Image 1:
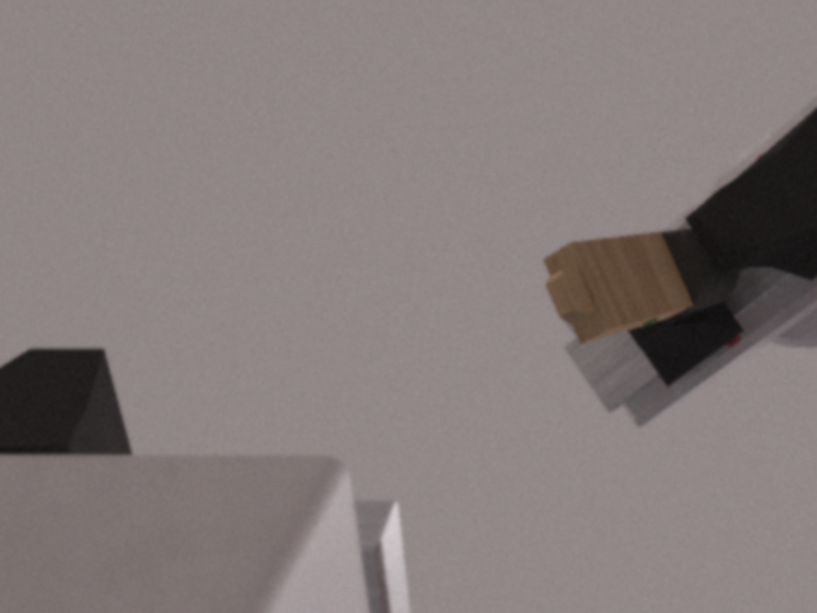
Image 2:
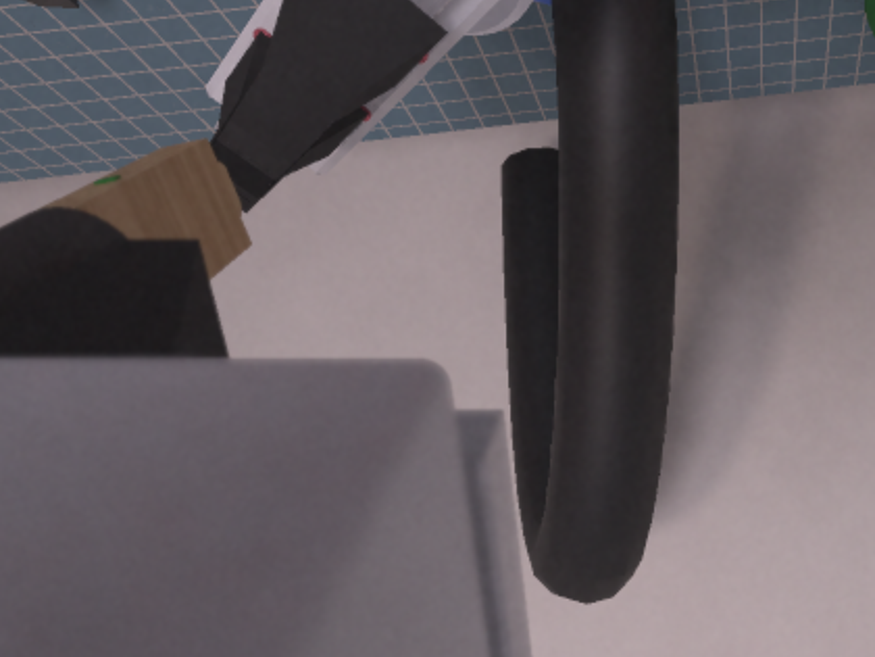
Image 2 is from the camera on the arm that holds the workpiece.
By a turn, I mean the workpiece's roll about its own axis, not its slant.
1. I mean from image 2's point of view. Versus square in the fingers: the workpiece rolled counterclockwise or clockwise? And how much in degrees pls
11° counterclockwise

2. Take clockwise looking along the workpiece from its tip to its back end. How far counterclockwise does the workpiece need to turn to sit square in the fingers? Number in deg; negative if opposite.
+11

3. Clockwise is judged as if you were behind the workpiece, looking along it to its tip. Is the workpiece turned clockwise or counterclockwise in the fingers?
Counterclockwise
